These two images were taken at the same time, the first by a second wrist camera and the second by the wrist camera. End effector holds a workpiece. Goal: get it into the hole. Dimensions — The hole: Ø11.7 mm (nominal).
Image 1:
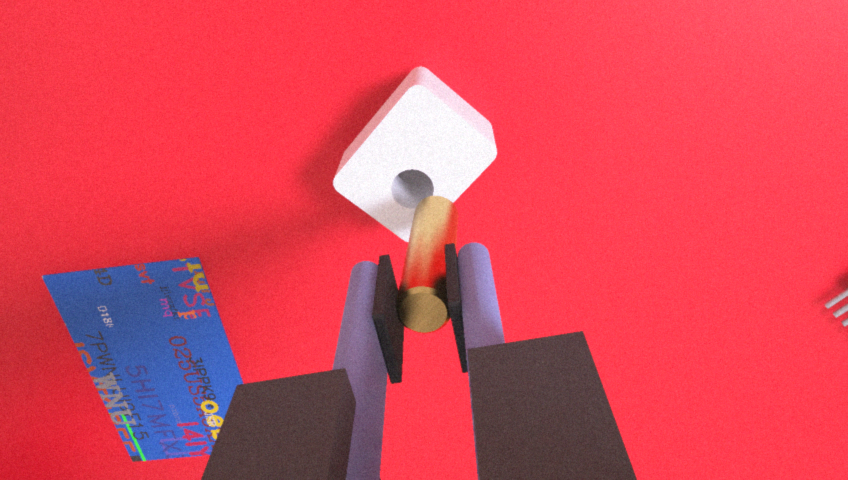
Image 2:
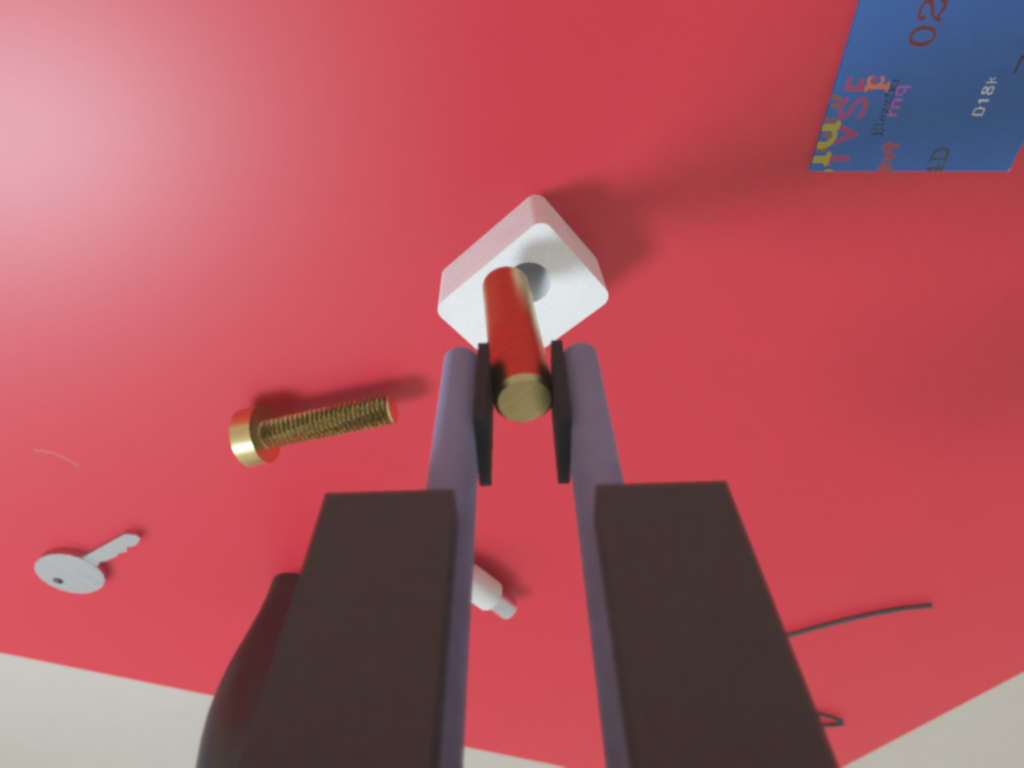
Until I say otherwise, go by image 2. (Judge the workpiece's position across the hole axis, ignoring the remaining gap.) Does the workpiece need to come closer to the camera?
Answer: No.
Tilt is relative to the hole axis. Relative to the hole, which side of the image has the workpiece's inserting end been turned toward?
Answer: Left
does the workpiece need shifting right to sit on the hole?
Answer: yes
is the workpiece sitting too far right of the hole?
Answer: no
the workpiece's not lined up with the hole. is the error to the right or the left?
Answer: to the left
